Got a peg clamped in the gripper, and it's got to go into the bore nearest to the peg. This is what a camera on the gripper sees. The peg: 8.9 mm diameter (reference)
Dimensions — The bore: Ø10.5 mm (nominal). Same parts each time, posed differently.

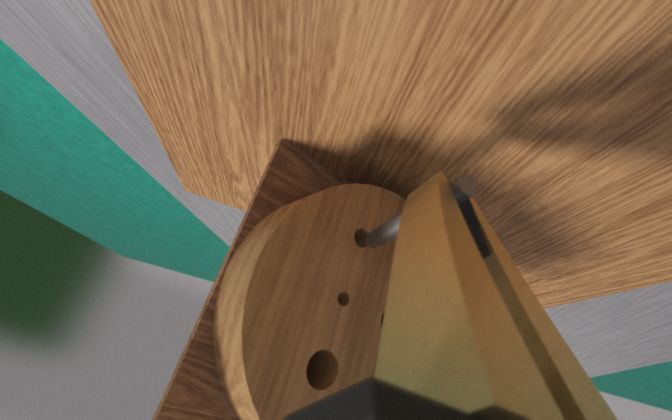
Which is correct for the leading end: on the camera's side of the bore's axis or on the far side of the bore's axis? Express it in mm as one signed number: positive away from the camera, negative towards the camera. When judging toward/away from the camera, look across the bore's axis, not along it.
1.4
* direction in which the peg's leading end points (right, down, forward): [-0.40, 0.35, 0.85]
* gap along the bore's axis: 7.0 mm

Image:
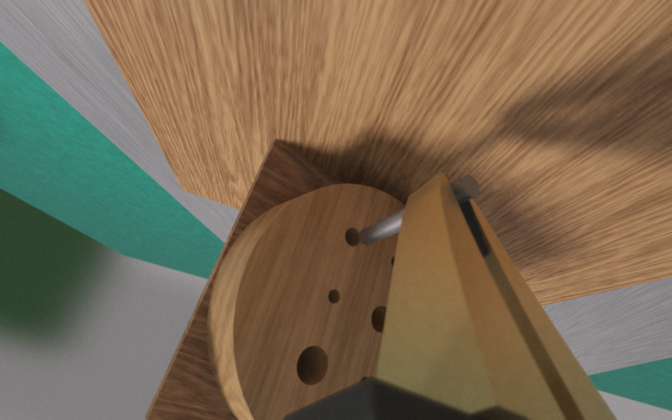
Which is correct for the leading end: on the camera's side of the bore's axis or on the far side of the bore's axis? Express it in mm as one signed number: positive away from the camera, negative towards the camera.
-1.2
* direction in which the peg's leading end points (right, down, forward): [-0.46, 0.32, 0.83]
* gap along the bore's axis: 12.5 mm

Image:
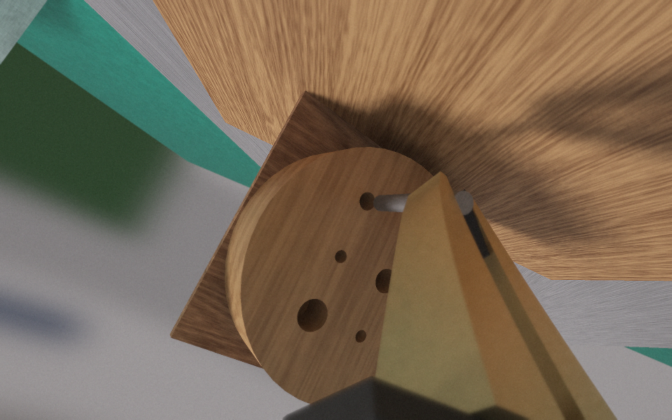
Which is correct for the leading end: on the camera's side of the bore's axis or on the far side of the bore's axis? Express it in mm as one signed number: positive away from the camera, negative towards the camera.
3.5
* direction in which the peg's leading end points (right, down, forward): [-0.30, -0.02, 0.95]
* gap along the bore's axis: 8.2 mm

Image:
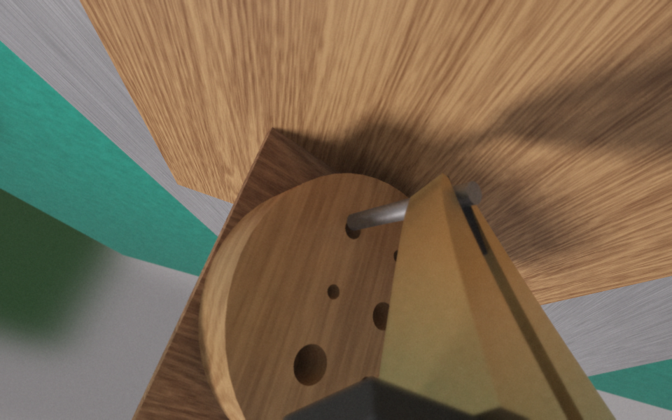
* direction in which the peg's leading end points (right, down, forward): [-0.58, 0.17, 0.80]
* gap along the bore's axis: 1.7 mm

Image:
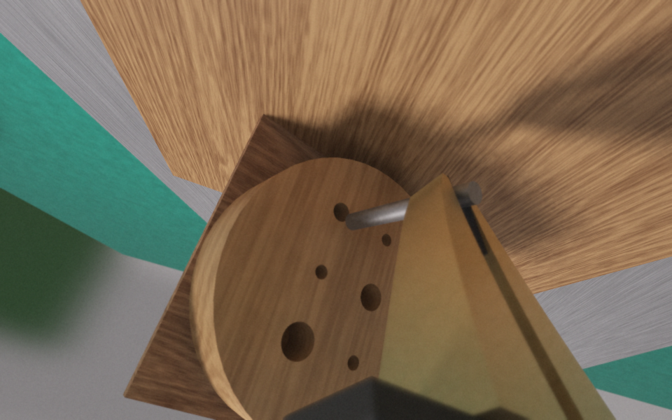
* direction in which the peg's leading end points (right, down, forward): [-0.59, 0.17, 0.79]
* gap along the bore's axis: 7.1 mm

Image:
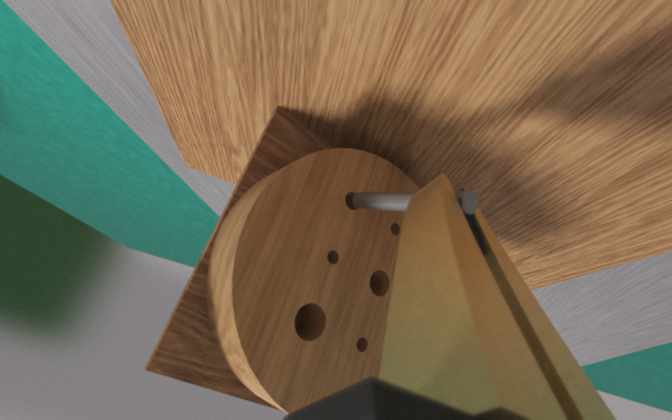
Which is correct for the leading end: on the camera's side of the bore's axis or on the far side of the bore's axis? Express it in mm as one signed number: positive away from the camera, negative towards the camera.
-3.1
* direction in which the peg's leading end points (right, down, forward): [-0.51, -0.03, 0.86]
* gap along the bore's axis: 9.2 mm

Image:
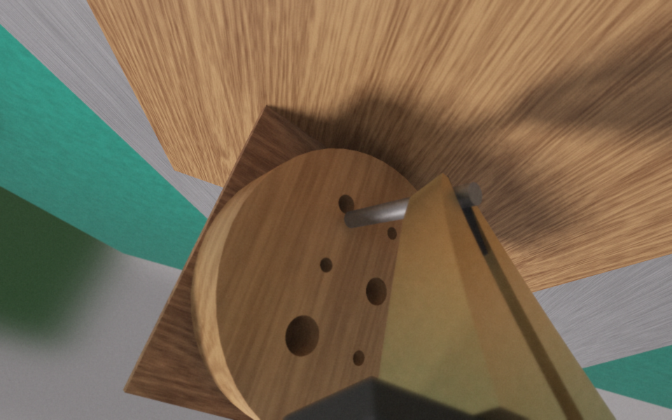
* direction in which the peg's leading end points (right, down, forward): [-0.60, 0.15, 0.78]
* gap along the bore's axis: 1.3 mm

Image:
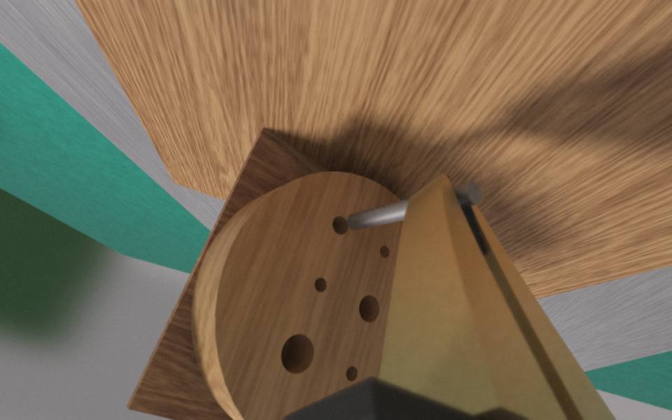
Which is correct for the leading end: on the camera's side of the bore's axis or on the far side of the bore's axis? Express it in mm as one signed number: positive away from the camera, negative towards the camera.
0.0
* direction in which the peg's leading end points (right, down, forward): [-0.58, 0.17, 0.80]
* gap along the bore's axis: 11.8 mm
